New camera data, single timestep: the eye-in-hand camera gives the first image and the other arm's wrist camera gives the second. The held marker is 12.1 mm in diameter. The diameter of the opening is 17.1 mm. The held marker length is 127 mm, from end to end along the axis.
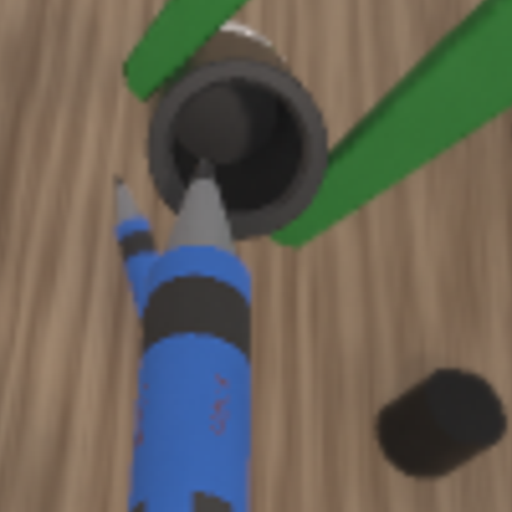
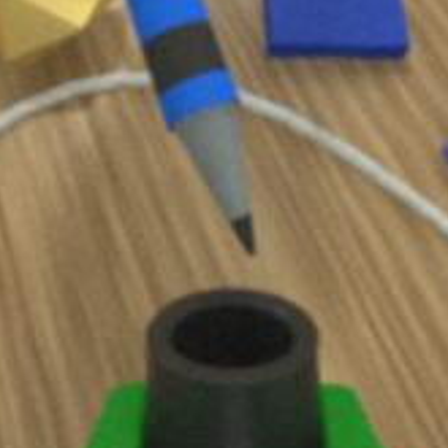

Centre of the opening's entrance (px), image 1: [237, 150]
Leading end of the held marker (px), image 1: [204, 162]
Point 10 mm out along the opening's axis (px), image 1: [242, 163]
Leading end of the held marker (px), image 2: [252, 255]
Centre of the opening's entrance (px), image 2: [232, 328]
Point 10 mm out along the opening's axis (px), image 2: [231, 253]
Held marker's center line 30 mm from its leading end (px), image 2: [183, 56]
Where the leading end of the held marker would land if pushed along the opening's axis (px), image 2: [253, 315]
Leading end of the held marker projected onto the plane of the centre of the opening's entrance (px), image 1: [202, 151]
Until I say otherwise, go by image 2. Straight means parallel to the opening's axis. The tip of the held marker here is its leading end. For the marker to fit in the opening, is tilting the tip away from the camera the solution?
Yes
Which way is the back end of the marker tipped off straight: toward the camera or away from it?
The back end is tipped away from the camera.
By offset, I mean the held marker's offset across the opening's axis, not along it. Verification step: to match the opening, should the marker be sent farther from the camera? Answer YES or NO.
NO
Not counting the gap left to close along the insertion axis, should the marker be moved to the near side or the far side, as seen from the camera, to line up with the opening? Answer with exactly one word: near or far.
near
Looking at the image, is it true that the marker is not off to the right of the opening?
No
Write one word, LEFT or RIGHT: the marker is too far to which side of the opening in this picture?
RIGHT
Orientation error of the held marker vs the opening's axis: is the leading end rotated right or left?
Right
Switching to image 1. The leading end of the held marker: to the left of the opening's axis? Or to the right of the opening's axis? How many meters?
Left, 0.0047 m
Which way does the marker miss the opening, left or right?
left
